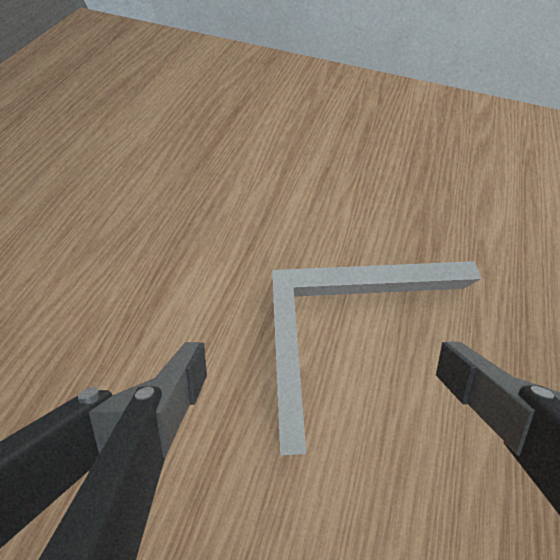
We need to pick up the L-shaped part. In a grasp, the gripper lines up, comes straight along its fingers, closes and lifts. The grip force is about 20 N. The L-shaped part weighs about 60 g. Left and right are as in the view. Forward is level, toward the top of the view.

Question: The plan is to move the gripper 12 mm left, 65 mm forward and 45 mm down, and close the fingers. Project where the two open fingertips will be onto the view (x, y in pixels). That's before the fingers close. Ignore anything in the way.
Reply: [217, 266] and [357, 266]

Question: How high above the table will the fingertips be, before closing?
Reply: 32 mm

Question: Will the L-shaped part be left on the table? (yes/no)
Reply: yes
